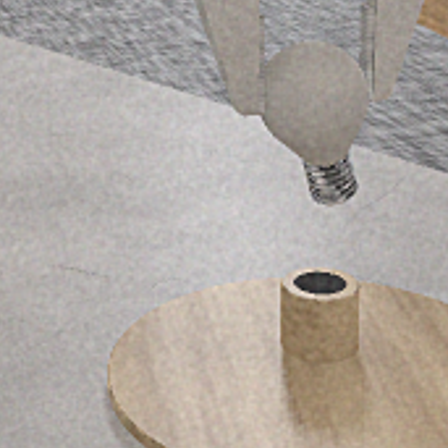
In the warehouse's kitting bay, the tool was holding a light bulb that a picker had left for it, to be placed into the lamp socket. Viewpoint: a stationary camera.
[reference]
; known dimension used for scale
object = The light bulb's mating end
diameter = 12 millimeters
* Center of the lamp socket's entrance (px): (320, 282)
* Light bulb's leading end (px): (334, 191)
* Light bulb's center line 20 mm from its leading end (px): (318, 122)
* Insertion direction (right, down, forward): [0.02, 0.99, 0.16]
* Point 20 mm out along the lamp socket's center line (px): (320, 205)
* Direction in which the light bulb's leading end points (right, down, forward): [0.25, 0.90, 0.36]
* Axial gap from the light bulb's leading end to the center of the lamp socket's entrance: 22.6 mm
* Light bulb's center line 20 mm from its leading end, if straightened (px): (335, 112)
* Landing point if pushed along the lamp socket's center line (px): (333, 279)
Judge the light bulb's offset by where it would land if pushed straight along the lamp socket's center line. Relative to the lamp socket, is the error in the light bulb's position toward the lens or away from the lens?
Away from the lens
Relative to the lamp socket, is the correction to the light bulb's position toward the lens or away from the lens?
Toward the lens
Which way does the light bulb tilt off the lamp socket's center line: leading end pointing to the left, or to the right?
Right
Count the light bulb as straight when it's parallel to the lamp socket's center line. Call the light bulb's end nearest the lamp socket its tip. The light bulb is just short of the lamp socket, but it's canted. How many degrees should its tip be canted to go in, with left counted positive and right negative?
+11°
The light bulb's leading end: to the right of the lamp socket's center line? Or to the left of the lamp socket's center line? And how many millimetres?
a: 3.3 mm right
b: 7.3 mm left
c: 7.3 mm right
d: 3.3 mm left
a
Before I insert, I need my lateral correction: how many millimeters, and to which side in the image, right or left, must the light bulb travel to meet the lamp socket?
3.3 mm, left
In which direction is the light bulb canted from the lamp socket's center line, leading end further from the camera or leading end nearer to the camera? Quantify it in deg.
Further, 15 deg
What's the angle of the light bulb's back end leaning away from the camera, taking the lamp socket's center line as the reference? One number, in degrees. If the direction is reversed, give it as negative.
-15
